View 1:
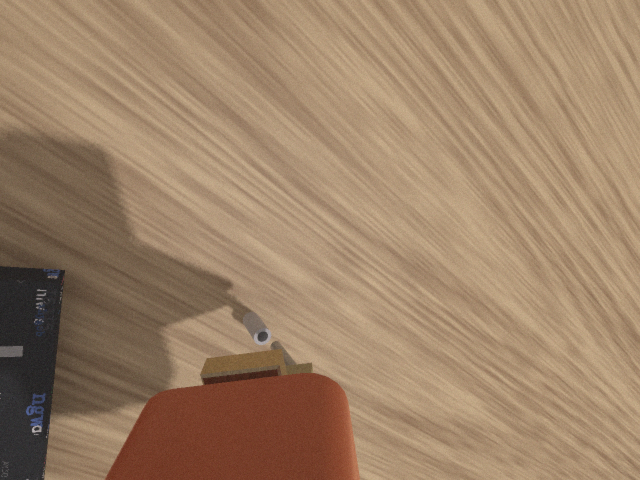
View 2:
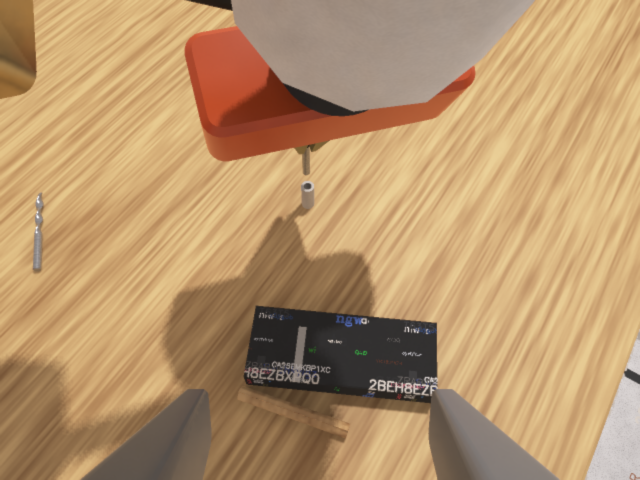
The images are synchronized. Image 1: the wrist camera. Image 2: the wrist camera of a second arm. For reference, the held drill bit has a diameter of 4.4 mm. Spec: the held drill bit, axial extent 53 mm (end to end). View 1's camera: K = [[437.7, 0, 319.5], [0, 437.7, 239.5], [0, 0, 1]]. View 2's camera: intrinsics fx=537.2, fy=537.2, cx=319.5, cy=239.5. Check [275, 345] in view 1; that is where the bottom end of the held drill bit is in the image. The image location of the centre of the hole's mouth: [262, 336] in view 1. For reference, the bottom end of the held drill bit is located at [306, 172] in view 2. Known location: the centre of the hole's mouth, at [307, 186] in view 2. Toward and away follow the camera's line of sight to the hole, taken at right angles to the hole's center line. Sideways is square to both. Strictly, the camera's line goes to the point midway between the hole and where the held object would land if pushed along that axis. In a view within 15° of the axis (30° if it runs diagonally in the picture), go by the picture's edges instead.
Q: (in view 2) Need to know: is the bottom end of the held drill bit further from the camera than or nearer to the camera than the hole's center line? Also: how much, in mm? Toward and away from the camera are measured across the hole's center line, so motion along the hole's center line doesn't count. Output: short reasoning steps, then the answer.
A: View 2: leading end at [306, 172], hole at [307, 186]
View 1: leading end at [275, 345], hole at [262, 336]
Let g be the gap along the axis, d the offset away from view 2's camera, and s the offset to the right in view 2
s ≈ -0.5 mm
In view 2 it looks 7.6 mm out along the axis: 0.59 g + 0.81 d = 7.6
In view 1 it looks 2.0 mm across the axis (right is positive): 0.84 d - 0.55 s = 2.0
Solving: g = 10.1 mm, d = 2.1 mm
So: 2.1 mm further
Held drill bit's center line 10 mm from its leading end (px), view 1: [283, 357]
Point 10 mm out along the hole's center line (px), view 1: [270, 347]
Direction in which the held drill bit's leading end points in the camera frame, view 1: [-0.43, -0.23, 0.87]
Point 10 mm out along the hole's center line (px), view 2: [307, 175]
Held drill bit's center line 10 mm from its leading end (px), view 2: [306, 161]
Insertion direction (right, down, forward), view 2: [-0.01, 0.51, 0.86]
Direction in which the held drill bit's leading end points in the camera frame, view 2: [0.00, 0.52, 0.85]
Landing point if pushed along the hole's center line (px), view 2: [306, 183]
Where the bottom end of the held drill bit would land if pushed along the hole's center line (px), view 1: [267, 334]
